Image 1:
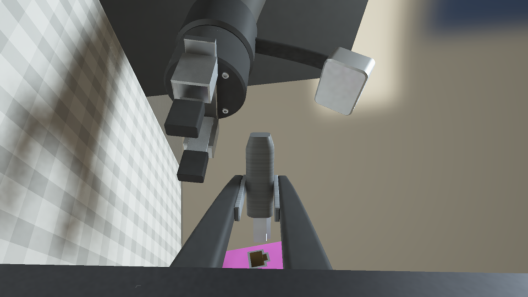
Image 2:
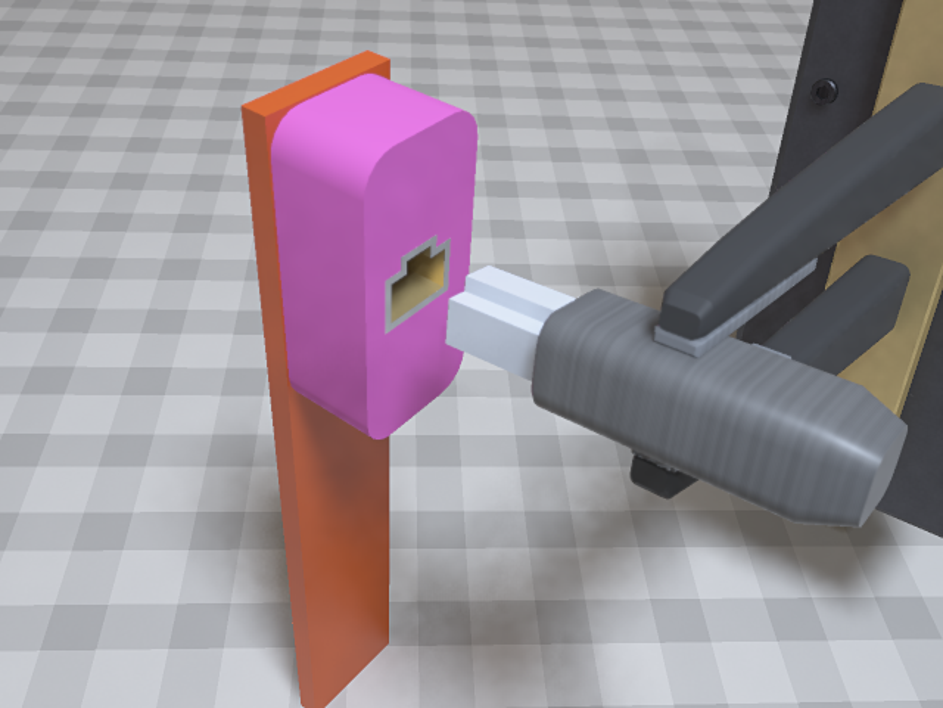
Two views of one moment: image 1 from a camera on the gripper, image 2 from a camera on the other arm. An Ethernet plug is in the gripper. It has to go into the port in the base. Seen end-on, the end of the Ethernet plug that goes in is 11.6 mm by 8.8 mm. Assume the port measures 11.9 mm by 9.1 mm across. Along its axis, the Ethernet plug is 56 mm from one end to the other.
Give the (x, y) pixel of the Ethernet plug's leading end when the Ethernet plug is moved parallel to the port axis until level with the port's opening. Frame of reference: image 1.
x=262, y=254
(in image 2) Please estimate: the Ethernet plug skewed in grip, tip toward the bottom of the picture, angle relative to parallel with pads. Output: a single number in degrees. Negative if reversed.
0
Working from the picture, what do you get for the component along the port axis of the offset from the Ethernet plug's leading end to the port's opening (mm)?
12
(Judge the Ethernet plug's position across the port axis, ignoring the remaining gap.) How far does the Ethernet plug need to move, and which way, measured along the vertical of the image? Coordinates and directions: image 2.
1 mm toward the bottom
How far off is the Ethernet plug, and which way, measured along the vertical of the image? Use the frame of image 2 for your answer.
1 mm toward the top
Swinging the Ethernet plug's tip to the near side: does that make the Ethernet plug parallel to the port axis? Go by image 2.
Yes
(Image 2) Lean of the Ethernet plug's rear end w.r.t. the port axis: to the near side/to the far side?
Near side
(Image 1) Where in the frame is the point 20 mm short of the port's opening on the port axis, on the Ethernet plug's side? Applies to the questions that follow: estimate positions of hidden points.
x=252, y=226
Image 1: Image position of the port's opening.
x=256, y=258
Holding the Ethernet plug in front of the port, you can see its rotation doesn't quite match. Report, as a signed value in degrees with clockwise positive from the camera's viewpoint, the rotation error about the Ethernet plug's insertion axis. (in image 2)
+10 degrees
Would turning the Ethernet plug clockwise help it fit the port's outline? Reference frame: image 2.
No.
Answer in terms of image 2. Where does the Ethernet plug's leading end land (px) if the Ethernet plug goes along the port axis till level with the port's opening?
x=407, y=273
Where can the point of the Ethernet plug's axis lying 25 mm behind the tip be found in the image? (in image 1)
x=260, y=193
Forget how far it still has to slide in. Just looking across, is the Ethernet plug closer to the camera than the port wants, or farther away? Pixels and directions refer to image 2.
closer
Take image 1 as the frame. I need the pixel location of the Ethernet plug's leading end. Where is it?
x=260, y=236
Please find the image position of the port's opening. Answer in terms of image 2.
x=418, y=285
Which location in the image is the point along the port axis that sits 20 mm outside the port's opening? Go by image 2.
x=531, y=344
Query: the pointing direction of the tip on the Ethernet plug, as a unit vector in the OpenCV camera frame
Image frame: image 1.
[0.00, 0.97, 0.26]
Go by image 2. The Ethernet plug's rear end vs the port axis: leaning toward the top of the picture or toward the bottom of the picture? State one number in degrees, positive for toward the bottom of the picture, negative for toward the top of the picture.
-4
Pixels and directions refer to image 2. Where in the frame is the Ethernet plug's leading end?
x=472, y=307
